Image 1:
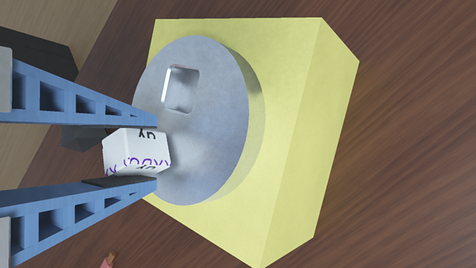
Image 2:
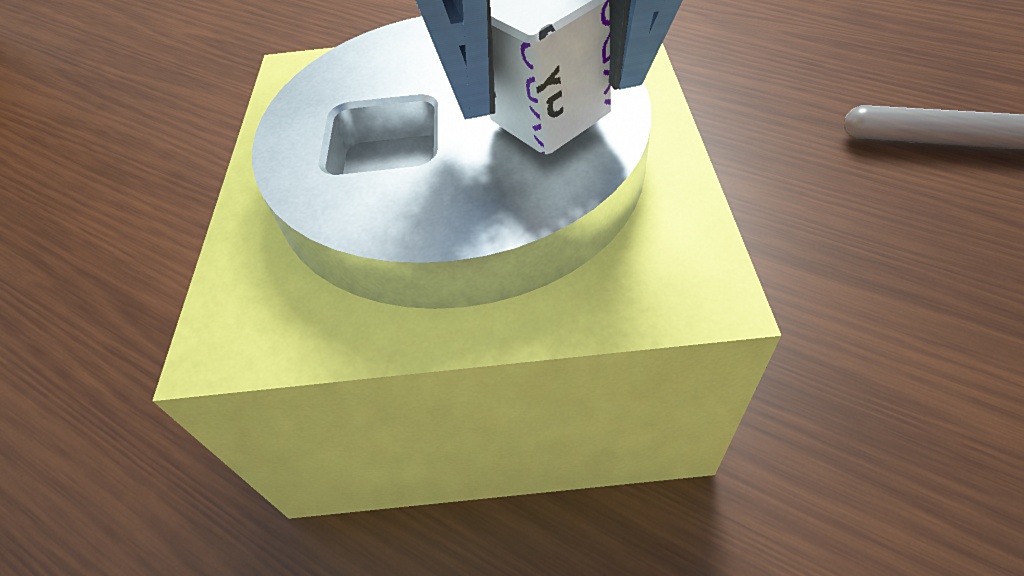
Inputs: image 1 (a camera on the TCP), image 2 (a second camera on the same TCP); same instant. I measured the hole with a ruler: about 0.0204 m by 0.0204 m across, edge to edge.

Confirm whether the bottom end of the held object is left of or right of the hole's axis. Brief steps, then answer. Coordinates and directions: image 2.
Leading end at (550, 116), hole at (380, 132)
Gap along the axis ≈ 1.8 mm
Pushed straight in, it lands at (550, 124)
Its miss has a component of 168.8 px right
Scale that way ≈ 5.25 px/mm
Offset = 168.8 / 5.25 = 32.2 mm
So: right
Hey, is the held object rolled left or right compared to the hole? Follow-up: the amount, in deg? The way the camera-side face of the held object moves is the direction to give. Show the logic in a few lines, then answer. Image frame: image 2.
Across its leading end, its midline runs from (519, 137) to (580, 97)
Matched to the hole, that would run from (509, 123) to (591, 110)
So it's rolled about 36° right
So: right, 36°
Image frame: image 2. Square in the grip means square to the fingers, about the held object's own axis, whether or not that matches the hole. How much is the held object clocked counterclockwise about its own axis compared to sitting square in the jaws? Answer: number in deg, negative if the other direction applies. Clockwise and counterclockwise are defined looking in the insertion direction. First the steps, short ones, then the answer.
Across its leading end, its midline runs from (519, 137) to (580, 97)
Square in the fingers, that would run from (511, 129) to (588, 104)
So it's rolled about 23° counterclockwise
So: 23
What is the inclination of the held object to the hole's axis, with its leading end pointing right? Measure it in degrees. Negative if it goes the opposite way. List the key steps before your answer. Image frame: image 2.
Leading end at (550, 116)
20 mm back along its center line: (538, 14)
If it were straight, that would be at (546, 13)
The difference has a component of 8.0 px left
At about 6.18 px/mm, that's 8.0 / 6.18 = 1.3 mm
Its tail end leans asin(1.3 / 20) = 4° that way, so its leading end points right
So: 4
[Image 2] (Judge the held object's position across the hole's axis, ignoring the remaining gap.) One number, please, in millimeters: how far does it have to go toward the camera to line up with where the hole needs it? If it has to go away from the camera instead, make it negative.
-6.1 mm
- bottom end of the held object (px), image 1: (157, 154)
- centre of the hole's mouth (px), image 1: (179, 89)
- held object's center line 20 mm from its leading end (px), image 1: (119, 151)
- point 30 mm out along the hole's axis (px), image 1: (119, 73)
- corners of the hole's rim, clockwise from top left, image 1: (169, 65), (199, 69), (189, 114), (161, 106)
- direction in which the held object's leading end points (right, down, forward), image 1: [0.57, 0.13, 0.81]
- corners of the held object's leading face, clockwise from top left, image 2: (493, 120), (553, 82), (609, 113), (547, 155)
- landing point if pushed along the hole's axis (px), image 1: (160, 154)
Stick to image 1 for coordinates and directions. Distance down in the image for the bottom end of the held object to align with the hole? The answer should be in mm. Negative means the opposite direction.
-31.9
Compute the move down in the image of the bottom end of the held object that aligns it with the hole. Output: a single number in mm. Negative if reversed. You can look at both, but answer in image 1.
-31.9
